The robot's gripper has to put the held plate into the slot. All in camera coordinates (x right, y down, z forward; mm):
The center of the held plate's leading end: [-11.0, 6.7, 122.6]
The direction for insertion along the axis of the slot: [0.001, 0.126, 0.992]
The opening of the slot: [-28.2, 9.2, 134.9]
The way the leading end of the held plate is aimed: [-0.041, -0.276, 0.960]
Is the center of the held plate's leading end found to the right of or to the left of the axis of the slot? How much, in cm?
right, 1.72 cm

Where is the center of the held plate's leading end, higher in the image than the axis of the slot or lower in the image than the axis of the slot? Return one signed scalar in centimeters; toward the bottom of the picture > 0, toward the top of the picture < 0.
-0.09

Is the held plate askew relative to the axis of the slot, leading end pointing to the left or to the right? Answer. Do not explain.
left

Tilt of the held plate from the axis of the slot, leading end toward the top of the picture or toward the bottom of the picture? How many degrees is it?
up, 23 deg
